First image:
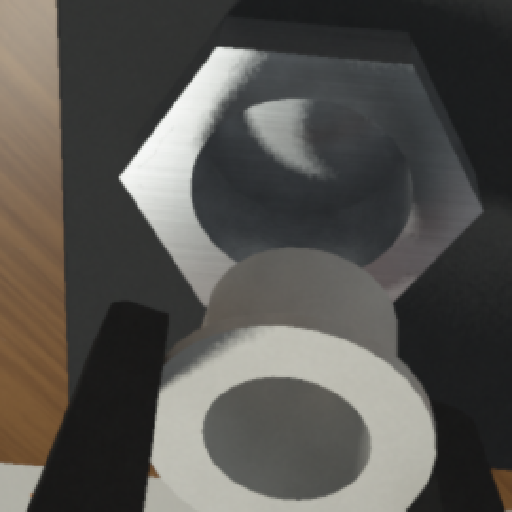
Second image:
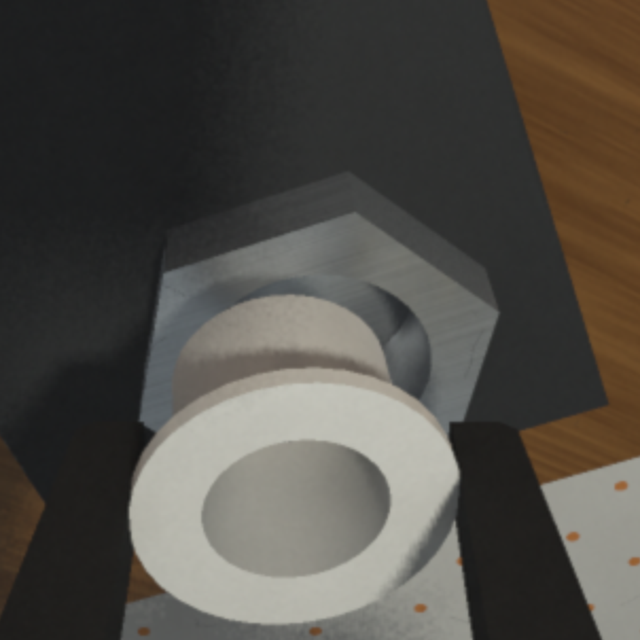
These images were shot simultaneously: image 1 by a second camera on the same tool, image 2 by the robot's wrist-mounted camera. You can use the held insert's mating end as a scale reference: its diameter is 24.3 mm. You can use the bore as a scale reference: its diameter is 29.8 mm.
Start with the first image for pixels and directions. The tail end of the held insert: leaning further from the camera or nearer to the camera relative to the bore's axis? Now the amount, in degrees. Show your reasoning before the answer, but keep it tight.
If it were straight, the held insert would be seen about 44° from end-on
It's seen about 43° from end-on
Its tail end leans 44 - 43 = 1° nearer to the camera, so its leading end points further from the camera
Answer: nearer, 1°
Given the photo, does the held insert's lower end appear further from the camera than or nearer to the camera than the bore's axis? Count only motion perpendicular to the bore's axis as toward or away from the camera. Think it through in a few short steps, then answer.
The first image: leading end at (301, 324), bore at (301, 194)
The second image: leading end at (279, 381), bore at (315, 368)
Let g be the gap along the axis, d the offset away from the first image's camera, and s the offset to the right in the first image
s ≈ 1.0 mm
In the first image it looks 16.3 mm out along the axis: 0.59 g + 0.8 d = 16.3
In the second image it looks 1.0 mm out along the axis: 0.68 g - 0.7 d + 0.22 s = 1.0
Solving: g = 12.6 mm, d = 11.1 mm
Answer: further
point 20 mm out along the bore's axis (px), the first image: (294, 298)
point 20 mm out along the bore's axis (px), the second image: (327, 495)
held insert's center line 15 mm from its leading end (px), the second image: (293, 486)
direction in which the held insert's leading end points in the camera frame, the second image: [-0.11, -0.43, 0.90]
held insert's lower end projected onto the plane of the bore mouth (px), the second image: (276, 308)
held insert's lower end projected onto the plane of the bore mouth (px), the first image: (304, 259)
